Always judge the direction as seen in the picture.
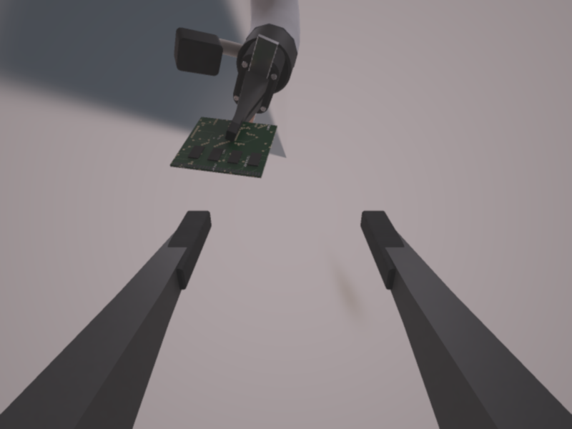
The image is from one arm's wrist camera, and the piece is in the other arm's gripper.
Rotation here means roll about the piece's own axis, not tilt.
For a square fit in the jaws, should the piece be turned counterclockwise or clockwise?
Clockwise
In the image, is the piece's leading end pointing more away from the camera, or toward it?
Toward
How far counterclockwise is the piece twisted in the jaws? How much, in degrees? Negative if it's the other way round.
17
